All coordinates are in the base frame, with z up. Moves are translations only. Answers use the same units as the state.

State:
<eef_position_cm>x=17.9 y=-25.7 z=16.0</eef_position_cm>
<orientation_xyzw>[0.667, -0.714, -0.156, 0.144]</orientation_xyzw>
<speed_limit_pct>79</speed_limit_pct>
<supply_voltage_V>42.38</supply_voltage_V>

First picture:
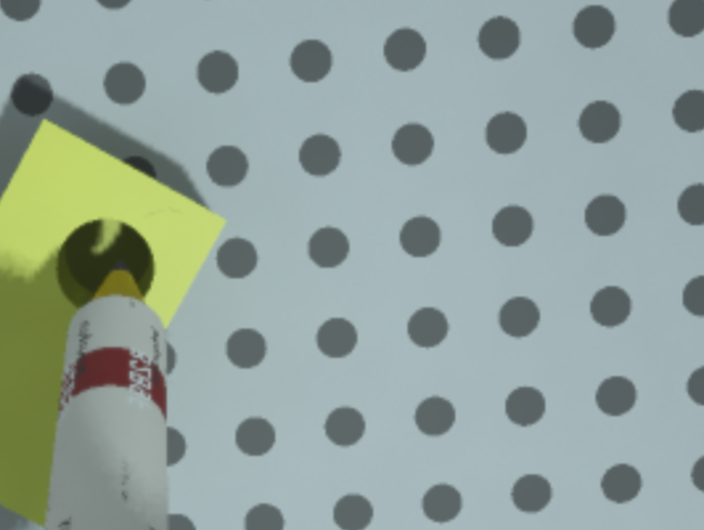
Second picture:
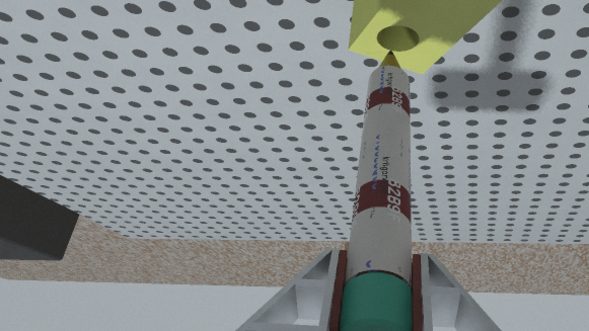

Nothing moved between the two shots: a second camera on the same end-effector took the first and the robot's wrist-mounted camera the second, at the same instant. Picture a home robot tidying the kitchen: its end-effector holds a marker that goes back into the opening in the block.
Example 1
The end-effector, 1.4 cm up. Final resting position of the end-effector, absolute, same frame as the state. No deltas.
x=17.9 y=-25.7 z=17.4
